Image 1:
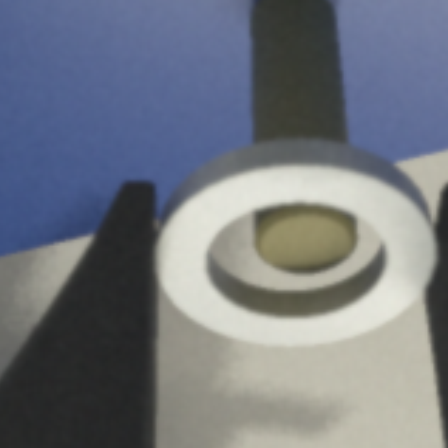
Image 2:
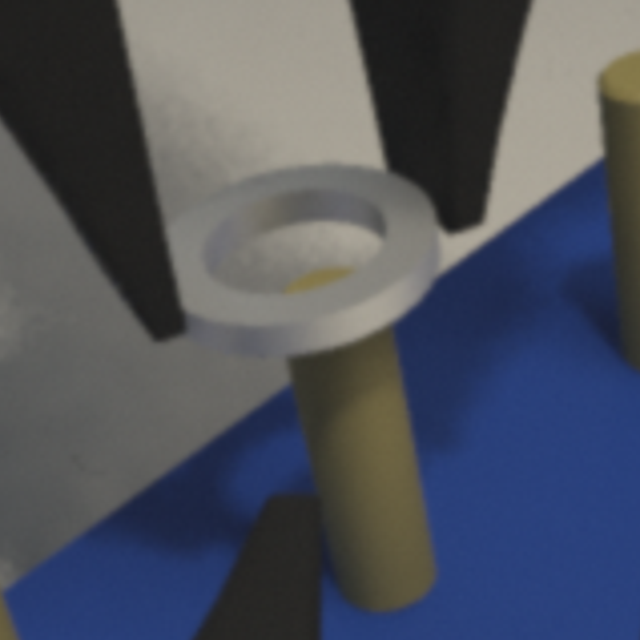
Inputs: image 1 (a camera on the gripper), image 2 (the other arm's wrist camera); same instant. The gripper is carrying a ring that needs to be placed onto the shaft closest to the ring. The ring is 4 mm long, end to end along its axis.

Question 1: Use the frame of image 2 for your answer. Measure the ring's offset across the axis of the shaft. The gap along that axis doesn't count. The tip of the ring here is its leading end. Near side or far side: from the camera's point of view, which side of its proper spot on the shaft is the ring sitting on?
Far side

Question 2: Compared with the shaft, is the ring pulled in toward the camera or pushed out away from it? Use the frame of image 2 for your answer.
Pushed out

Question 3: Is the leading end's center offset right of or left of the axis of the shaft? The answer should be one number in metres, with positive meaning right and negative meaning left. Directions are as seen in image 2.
-0.0024
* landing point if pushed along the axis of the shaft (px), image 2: (302, 284)
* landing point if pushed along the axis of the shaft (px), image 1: (294, 224)

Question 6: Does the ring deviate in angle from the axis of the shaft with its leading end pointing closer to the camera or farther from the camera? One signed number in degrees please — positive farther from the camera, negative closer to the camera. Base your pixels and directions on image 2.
0
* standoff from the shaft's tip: 0.0014 m
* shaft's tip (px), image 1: (306, 245)
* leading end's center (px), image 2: (300, 273)
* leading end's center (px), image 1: (295, 234)
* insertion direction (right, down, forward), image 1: [0.02, -0.71, 0.70]
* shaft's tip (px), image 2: (329, 294)
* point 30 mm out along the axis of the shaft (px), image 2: (275, 31)

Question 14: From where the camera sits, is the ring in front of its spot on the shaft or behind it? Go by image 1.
in front

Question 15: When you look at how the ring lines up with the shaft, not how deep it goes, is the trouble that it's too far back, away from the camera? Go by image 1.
No
